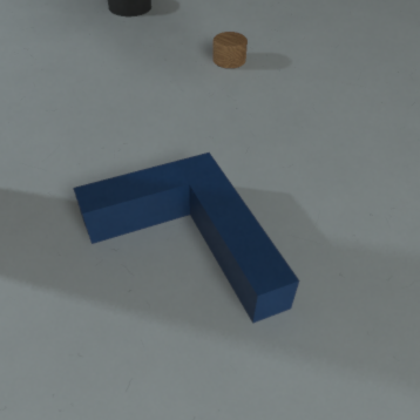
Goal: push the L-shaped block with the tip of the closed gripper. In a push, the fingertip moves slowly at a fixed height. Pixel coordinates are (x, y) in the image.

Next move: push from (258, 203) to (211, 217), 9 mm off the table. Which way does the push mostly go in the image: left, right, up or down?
left

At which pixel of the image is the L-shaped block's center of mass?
(193, 219)

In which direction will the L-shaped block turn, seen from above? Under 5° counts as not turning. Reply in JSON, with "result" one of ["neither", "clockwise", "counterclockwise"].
{"result": "neither"}
